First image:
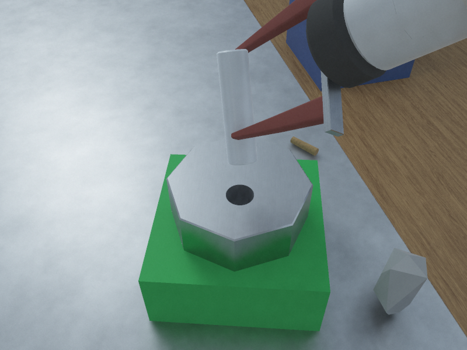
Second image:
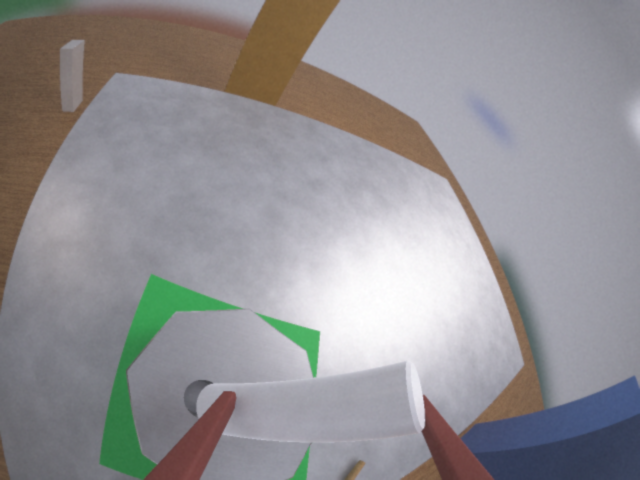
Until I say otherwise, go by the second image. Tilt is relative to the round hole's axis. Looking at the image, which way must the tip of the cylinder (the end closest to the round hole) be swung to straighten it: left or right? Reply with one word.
right
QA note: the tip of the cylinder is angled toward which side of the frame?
Left
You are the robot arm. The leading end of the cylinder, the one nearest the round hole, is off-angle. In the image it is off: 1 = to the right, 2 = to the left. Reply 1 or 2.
2
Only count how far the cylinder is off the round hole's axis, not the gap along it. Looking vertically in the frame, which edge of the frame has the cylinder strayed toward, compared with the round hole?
The bottom edge
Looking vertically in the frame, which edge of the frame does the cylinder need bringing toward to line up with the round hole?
The top edge
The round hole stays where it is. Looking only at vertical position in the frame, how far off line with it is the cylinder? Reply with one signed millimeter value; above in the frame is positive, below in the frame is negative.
-2.6 mm
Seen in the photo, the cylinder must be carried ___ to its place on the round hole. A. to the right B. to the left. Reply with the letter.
B
